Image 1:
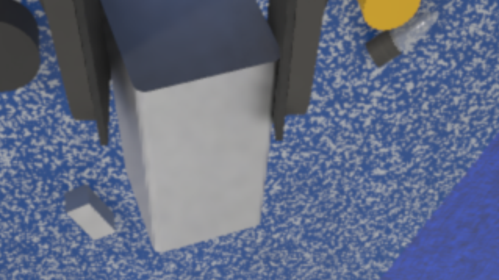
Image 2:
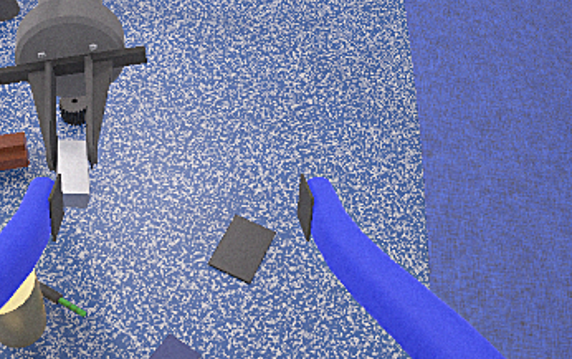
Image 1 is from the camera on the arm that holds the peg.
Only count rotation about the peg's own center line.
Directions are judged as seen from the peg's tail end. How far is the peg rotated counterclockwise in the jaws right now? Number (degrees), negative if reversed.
16.1

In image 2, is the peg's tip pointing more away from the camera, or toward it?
toward

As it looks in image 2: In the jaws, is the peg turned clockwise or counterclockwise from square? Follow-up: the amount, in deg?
clockwise, 16.1 degrees

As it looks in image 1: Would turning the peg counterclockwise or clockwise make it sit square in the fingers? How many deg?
clockwise, 16.1 degrees

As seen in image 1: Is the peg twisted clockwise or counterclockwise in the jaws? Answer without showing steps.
counterclockwise
